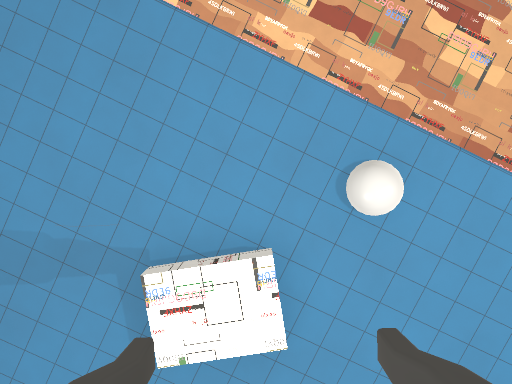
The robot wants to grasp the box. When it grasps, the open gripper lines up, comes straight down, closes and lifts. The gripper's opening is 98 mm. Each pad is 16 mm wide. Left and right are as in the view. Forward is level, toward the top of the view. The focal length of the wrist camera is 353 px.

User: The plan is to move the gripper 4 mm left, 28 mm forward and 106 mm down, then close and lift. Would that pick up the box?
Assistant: No

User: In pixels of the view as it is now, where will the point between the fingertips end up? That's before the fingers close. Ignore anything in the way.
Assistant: (256, 236)

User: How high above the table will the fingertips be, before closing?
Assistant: 13 mm

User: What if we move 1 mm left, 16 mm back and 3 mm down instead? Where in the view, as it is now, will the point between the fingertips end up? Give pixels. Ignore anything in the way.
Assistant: (264, 380)

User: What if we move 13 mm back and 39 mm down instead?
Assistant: (264, 334)
